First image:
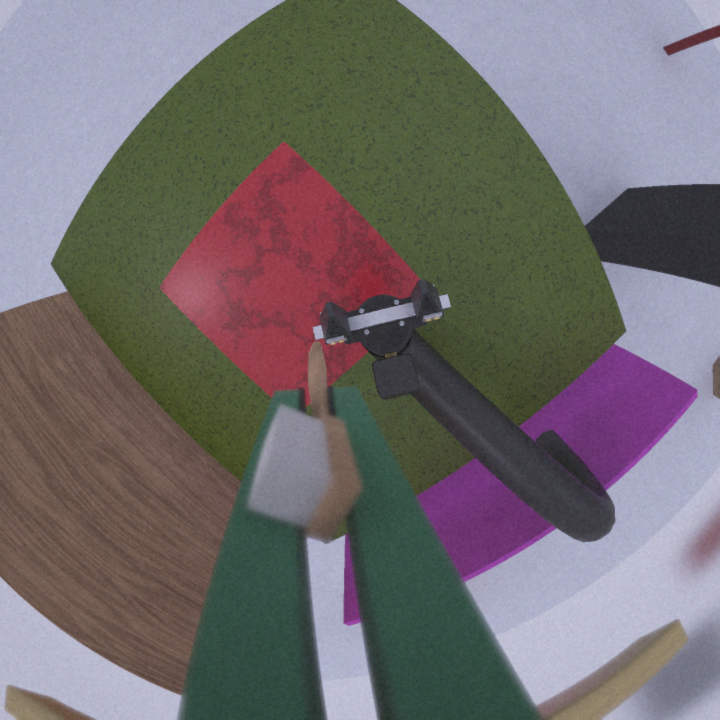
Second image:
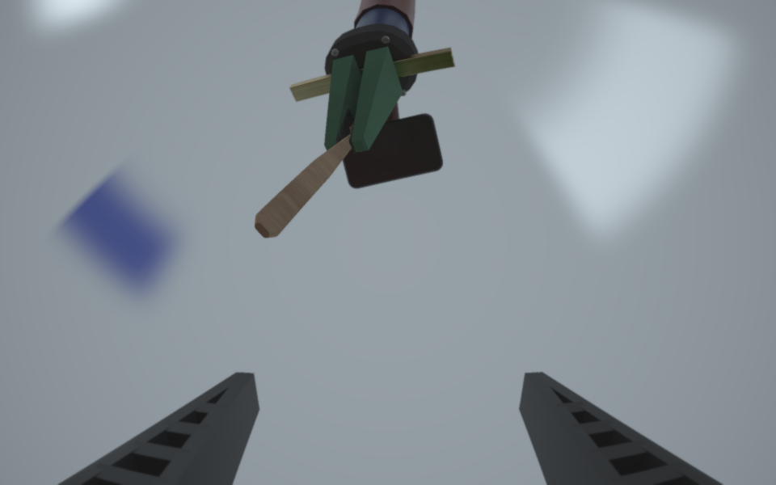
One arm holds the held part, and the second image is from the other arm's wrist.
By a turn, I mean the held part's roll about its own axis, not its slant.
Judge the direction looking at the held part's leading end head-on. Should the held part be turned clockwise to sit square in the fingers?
yes
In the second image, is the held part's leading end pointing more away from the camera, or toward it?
toward
